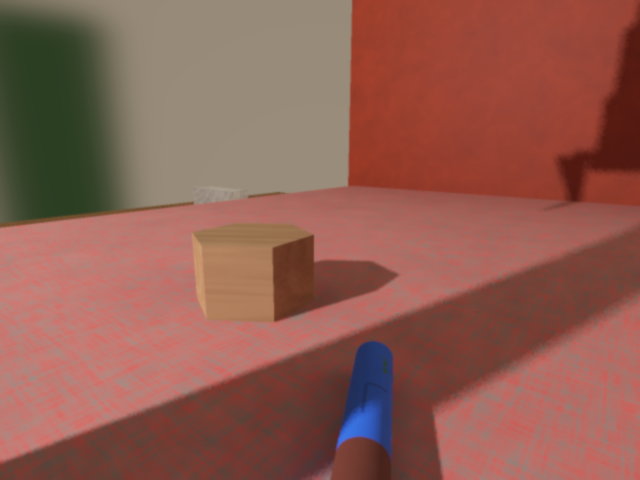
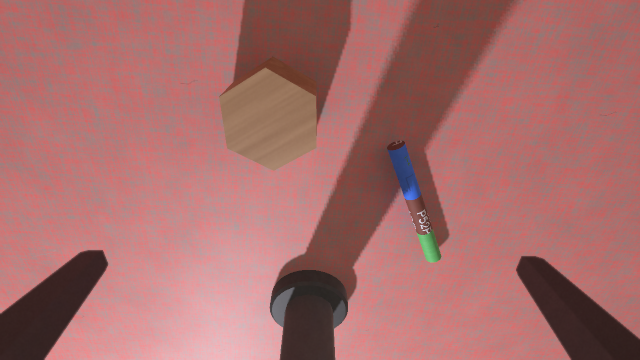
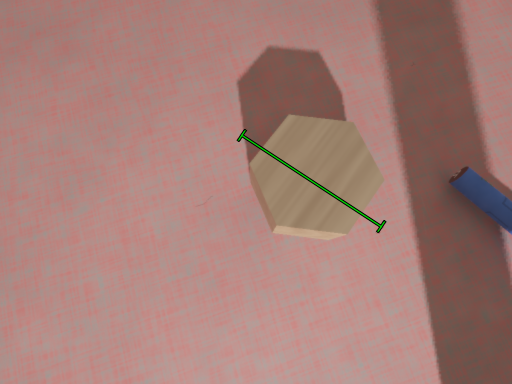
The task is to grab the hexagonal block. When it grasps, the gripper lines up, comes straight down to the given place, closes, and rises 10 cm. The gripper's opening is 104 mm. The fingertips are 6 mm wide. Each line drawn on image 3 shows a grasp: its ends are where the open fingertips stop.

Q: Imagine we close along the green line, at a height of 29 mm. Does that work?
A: Yes.
